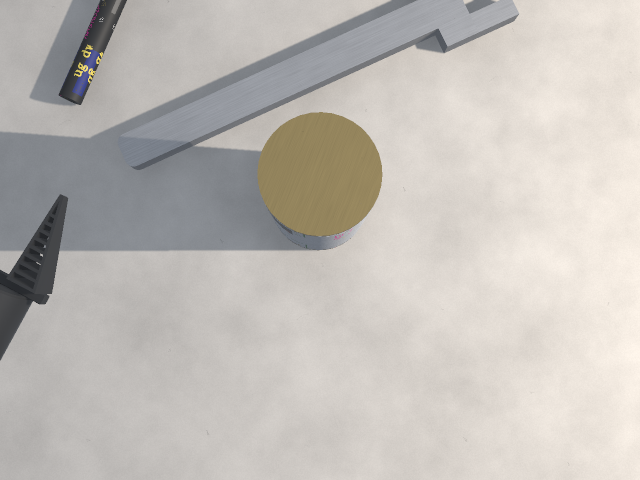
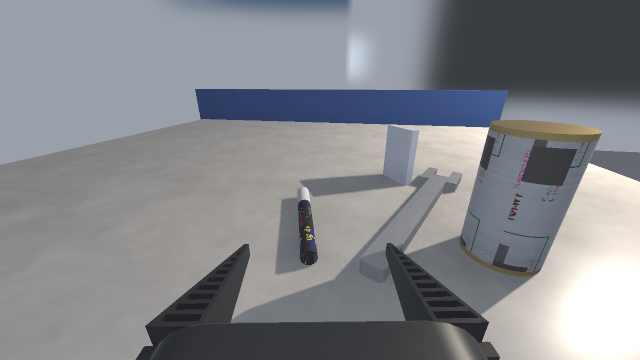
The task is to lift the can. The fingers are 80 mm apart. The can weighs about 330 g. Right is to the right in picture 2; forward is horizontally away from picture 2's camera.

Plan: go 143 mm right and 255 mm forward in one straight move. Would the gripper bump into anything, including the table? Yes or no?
Yes
